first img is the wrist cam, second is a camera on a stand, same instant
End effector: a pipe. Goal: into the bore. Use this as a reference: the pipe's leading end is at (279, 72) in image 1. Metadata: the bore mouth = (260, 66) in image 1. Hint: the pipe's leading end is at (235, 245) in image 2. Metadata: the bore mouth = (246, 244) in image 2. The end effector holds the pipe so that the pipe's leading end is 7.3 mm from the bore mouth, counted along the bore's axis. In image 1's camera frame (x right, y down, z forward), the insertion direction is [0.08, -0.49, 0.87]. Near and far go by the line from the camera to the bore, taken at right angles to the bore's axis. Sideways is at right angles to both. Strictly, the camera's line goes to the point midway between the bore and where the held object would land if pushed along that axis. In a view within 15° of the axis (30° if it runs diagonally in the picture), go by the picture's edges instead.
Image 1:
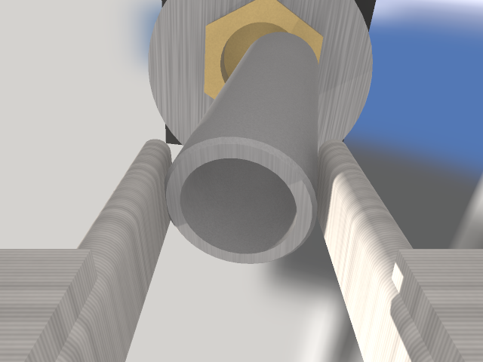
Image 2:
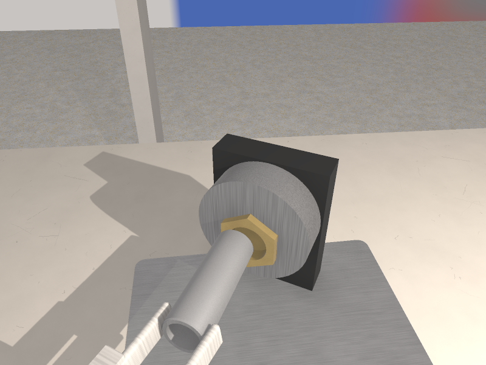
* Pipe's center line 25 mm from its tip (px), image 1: (274, 89)
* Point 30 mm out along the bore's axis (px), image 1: (258, 81)
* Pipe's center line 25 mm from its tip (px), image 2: (225, 261)
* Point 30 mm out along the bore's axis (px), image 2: (233, 264)
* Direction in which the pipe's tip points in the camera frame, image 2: [0.34, -0.49, 0.80]
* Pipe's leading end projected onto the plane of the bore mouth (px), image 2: (238, 240)
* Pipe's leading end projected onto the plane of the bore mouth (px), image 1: (279, 69)
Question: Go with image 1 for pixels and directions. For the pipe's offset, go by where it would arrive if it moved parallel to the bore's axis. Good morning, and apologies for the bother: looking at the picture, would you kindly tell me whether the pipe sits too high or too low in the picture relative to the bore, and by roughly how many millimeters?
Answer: Too low, by 1 mm
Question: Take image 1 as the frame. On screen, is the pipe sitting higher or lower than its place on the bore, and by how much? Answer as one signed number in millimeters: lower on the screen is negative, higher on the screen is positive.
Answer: -1 mm
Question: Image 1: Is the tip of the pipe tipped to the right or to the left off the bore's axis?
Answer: Right
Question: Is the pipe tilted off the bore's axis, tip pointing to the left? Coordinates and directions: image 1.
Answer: No
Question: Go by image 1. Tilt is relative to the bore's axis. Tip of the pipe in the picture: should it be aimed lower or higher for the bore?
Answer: lower
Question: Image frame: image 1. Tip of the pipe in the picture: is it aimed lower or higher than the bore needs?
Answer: higher
